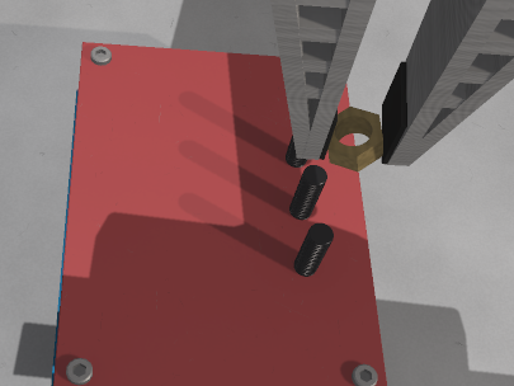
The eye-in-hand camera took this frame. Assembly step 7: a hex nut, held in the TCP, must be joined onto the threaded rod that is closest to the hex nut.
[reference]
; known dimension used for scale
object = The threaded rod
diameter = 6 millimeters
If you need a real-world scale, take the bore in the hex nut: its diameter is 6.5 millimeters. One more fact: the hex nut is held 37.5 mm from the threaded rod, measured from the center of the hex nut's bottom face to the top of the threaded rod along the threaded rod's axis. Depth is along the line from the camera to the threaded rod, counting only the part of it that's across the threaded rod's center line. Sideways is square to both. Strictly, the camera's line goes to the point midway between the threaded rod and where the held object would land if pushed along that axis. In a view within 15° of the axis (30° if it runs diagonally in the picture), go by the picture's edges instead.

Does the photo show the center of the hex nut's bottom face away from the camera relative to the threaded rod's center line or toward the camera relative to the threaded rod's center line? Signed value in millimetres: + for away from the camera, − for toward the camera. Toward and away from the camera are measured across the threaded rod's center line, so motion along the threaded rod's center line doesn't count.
-5
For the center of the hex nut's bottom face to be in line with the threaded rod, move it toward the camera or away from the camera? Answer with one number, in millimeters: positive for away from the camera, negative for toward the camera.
5
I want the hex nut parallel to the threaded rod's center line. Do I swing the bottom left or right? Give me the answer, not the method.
left
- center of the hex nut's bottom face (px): (354, 147)
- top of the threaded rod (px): (321, 233)
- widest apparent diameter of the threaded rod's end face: 26 px
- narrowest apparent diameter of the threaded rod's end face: 21 px
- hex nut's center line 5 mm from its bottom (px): (353, 131)
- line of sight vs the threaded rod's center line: 33.2 degrees
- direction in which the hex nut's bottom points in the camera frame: [0.19, 0.48, 0.86]
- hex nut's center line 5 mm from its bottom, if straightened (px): (362, 131)
